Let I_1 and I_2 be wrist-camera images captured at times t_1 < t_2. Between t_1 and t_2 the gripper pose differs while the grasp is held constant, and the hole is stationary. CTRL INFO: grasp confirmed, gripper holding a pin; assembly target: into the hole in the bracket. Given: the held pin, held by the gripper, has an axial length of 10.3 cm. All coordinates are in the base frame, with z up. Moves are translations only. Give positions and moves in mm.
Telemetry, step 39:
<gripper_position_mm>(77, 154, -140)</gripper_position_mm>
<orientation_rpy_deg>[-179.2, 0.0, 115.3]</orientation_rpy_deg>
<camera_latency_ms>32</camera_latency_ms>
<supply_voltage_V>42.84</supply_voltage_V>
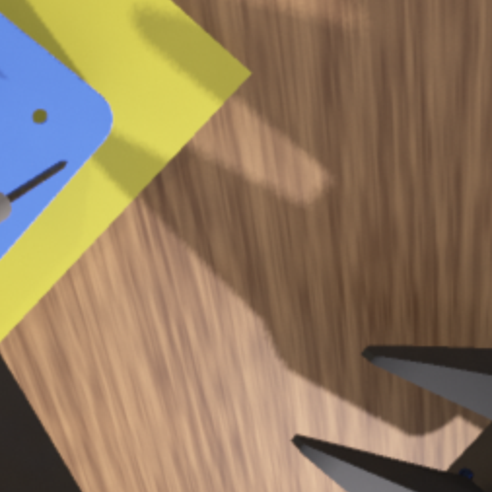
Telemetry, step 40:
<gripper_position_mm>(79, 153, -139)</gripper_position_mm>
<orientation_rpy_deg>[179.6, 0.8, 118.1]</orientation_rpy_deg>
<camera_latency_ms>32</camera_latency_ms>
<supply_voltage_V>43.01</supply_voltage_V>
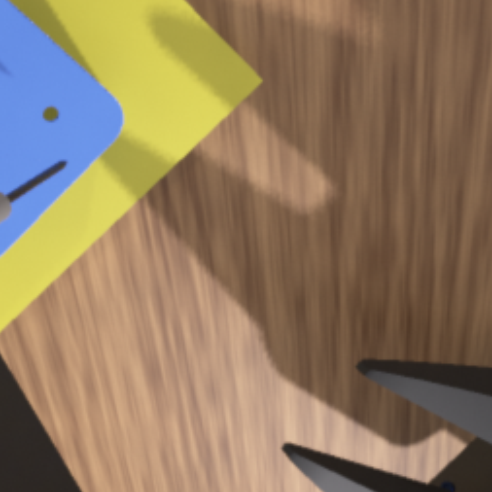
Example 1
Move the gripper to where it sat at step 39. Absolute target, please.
(77, 154, -140)
